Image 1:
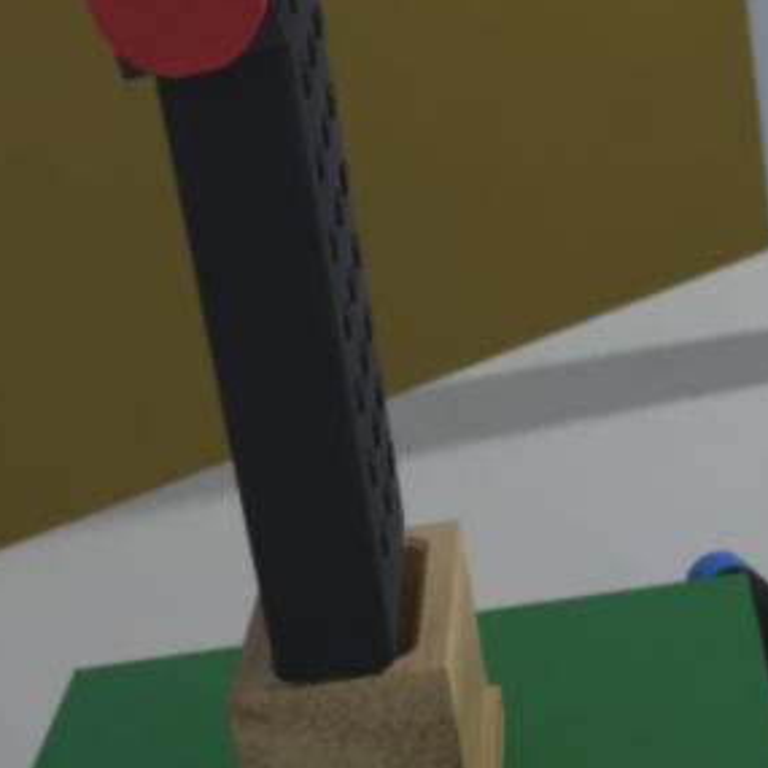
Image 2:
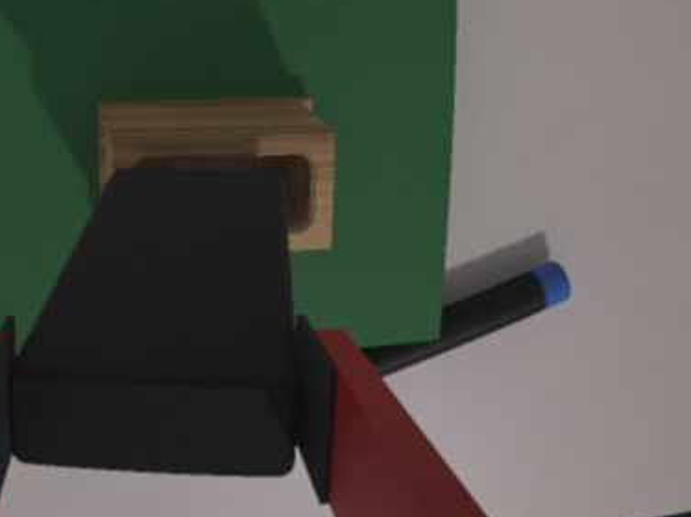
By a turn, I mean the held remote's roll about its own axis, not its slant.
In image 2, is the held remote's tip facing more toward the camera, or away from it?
Away

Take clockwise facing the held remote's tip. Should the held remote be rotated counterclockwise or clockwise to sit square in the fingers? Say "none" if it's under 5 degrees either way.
none

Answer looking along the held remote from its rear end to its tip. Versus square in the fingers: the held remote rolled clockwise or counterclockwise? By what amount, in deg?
Counterclockwise, 0.5 degrees
